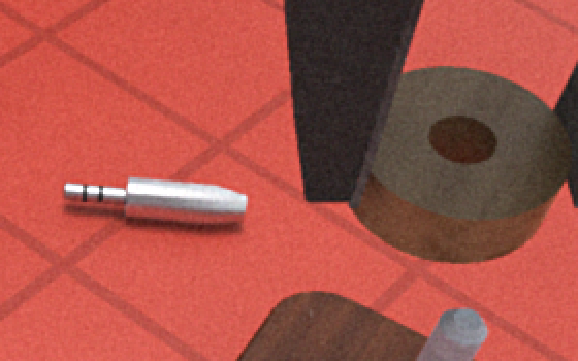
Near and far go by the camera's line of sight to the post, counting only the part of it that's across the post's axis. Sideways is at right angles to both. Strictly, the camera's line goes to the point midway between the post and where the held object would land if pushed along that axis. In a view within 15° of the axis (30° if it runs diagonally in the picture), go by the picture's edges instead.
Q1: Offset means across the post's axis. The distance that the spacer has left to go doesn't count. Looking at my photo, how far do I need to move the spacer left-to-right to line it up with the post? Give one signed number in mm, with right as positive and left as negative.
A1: +10.9 mm

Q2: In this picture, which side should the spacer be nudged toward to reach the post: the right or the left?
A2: It should be nudged toward the right.

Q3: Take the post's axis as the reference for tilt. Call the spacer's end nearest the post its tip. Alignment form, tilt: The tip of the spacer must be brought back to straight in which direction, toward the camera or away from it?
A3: The tip must be brought back 5° toward the camera.

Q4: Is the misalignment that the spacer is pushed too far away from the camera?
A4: Yes

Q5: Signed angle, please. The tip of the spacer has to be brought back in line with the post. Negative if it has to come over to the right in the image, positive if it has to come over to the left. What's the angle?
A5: 3°

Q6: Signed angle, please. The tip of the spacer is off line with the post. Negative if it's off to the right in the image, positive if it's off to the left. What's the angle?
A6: -3°

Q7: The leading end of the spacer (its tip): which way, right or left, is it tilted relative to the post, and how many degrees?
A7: Right, 3°
